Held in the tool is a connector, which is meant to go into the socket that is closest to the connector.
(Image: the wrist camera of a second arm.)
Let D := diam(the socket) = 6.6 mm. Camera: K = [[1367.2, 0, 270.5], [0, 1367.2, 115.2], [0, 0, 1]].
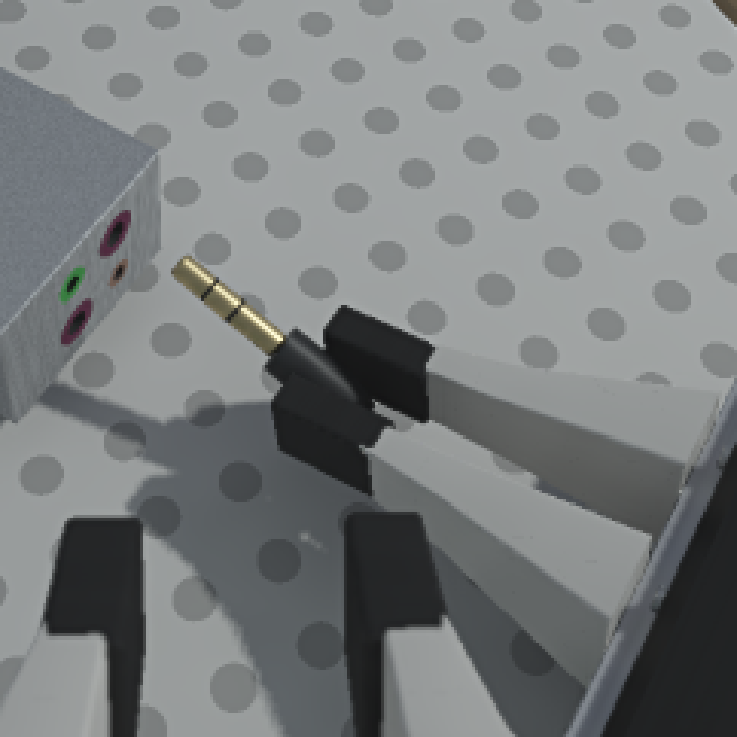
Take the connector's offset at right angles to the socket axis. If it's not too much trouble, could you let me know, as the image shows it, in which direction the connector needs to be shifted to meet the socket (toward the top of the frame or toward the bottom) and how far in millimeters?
Toward the bottom of the frame, 1.1 mm
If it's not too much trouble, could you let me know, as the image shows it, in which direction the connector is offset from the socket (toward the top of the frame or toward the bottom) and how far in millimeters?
Toward the top of the frame, 1.1 mm
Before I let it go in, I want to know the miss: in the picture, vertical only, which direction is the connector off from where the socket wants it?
Up
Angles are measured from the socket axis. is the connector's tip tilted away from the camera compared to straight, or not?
no
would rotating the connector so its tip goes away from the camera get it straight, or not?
yes
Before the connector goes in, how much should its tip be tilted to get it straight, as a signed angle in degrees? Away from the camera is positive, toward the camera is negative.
+17.4°
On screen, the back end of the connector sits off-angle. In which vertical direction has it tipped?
Down
